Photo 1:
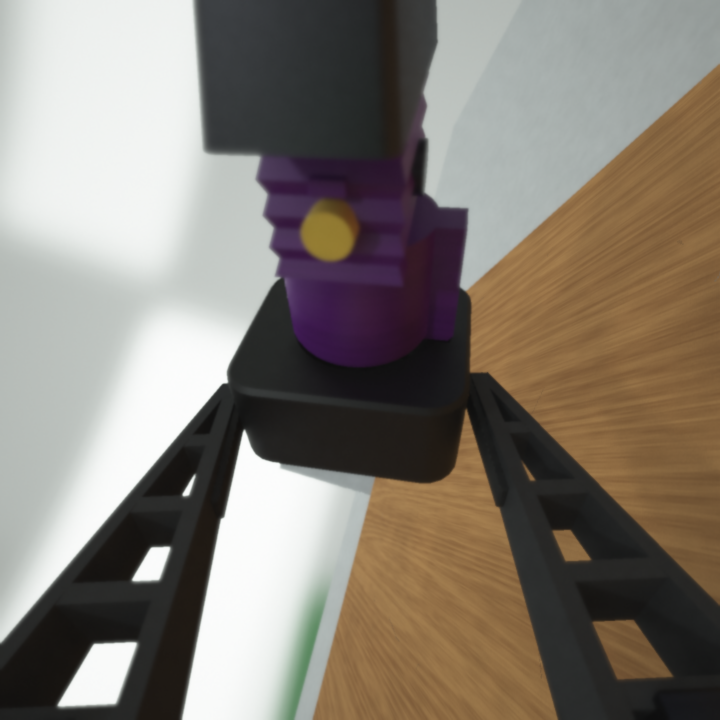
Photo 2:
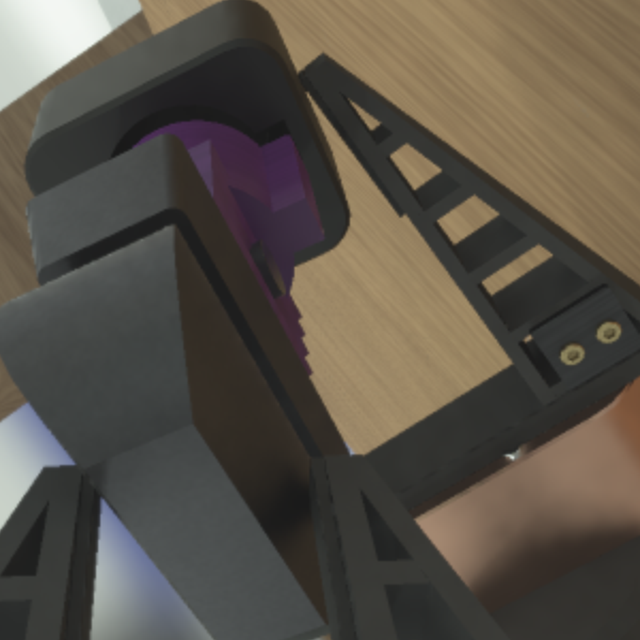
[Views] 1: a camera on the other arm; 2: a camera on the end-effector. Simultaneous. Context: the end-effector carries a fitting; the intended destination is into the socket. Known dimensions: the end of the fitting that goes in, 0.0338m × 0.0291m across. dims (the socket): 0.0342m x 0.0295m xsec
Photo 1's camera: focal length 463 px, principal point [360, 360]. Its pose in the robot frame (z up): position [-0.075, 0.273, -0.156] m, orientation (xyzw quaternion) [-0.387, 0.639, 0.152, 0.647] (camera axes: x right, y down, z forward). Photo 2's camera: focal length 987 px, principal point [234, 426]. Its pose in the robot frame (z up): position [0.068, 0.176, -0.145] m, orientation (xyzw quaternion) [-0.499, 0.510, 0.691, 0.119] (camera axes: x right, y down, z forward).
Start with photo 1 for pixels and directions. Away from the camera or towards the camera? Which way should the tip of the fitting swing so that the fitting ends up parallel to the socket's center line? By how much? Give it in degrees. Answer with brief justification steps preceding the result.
If it were straight, the fitting would be seen about 51° from end-on
It's seen about 51° from end-on
Its rear end leans 51 - 51 = 0°
Answer: 0°

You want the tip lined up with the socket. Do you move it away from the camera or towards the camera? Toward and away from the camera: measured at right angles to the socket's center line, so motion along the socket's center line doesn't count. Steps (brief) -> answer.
Photo 1: tip at [361, 321], socket at [362, 323]
Photo 2: tip at [196, 199], socket at [191, 188]
Let g be the gap along the axis, d the offset away from photo 1's camera, and s the offset to the right in photo 1
s ≈ 0.0 mm
In photo 1 it looks 0.4 mm out along the axis: 0.77 g + 0.64 d = 0.4
In photo 2 it looks 1.9 mm out along the axis: 0.42 g - 0.72 d - 0.55 s = 1.9
Solving: g = 1.8 mm, d = -1.6 mm
Answer: away

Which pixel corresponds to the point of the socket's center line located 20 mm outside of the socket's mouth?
[357, 240]

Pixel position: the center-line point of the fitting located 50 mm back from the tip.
[349, 40]

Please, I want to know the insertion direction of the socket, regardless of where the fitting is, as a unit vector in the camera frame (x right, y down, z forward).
[0.04, 0.72, 0.69]

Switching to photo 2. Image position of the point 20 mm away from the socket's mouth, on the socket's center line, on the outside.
[192, 244]

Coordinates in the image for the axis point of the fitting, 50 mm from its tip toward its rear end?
[205, 365]

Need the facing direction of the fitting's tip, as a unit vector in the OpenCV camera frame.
[-0.05, -0.62, 0.78]

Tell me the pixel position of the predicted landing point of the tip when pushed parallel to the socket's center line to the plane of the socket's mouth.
[196, 195]

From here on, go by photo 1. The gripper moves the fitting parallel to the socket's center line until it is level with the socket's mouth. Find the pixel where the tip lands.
[362, 327]
